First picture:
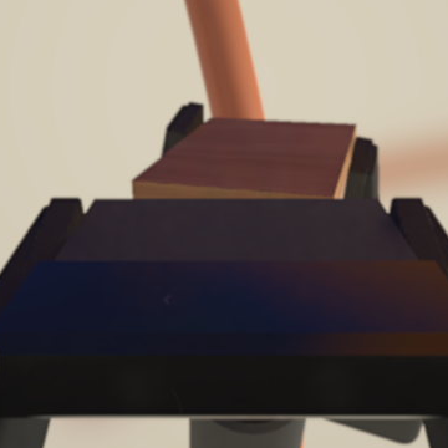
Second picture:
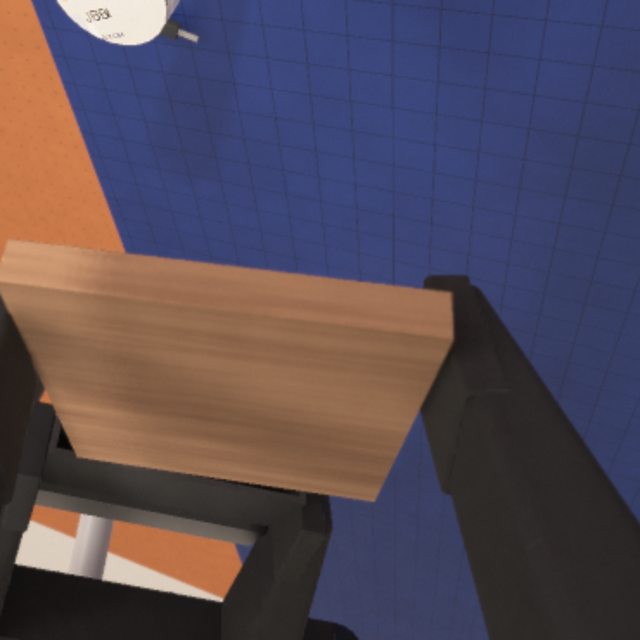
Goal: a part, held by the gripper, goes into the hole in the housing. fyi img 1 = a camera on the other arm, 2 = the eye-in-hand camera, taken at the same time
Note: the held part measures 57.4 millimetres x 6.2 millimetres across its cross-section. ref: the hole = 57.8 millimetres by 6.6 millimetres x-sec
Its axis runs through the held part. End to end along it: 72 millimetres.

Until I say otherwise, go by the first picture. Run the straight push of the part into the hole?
No. Tilt the part's rear end 15.7° left and 2.2° to the far side, pivoting on its leading end. Move the part 2.1 mm right and 8.1 mm to the near side. Then push it straight in.
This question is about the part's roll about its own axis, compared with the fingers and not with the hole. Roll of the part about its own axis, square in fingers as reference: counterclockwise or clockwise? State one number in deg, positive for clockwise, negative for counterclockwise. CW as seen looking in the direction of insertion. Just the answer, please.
9.4
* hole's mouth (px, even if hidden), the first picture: [236, 219]
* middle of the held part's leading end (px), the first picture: [227, 198]
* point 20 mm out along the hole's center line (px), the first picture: [236, 187]
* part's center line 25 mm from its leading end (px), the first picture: [250, 168]
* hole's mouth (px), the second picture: [182, 457]
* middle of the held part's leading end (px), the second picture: [225, 462]
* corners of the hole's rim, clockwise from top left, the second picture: [63, 417], [301, 467], [300, 496], [56, 447]
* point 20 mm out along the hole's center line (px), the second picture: [203, 435]
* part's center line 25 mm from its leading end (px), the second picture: [223, 417]
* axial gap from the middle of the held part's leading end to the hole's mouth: 33.2 mm
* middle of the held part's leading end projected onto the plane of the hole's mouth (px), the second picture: [187, 496]
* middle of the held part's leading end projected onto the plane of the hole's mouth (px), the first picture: [225, 254]
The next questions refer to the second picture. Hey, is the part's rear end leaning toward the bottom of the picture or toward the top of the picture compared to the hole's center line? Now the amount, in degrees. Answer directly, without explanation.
3.9° up
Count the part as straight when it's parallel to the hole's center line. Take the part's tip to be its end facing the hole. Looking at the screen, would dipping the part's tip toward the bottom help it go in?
No
